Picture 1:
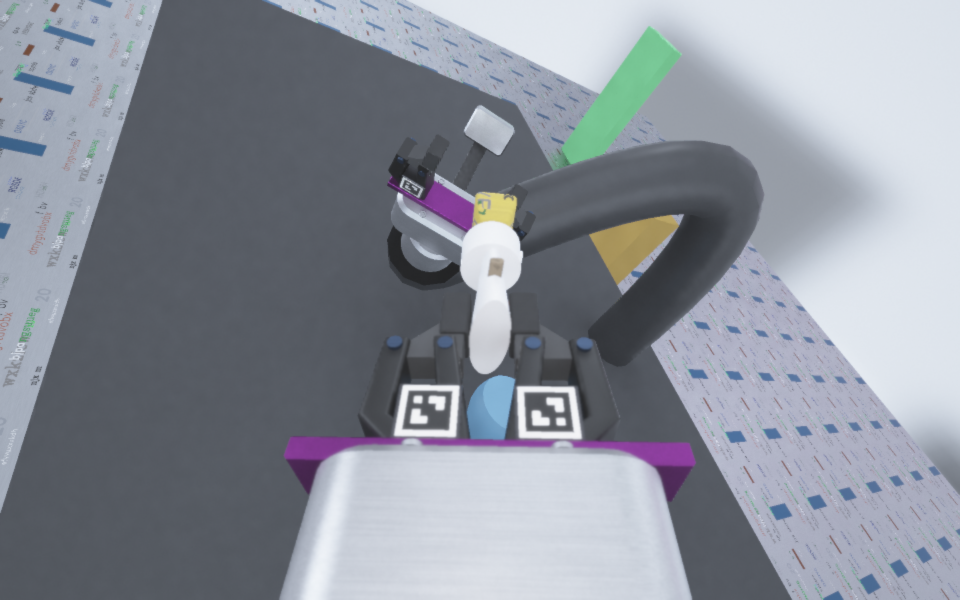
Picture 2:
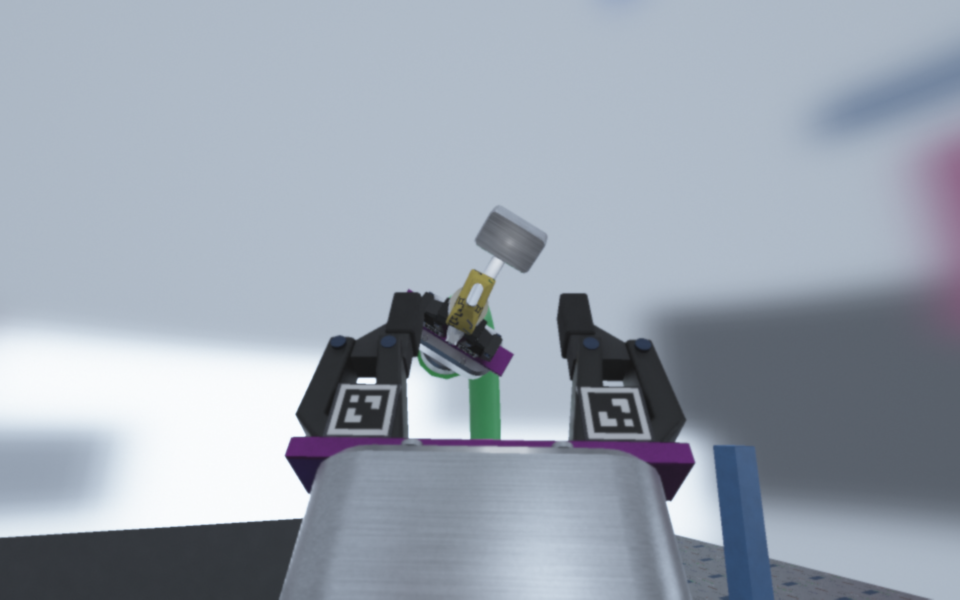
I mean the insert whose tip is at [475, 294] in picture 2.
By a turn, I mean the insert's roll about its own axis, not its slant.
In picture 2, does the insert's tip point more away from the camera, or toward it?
Toward
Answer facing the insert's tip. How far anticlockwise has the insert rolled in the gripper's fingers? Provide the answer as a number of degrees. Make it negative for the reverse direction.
7
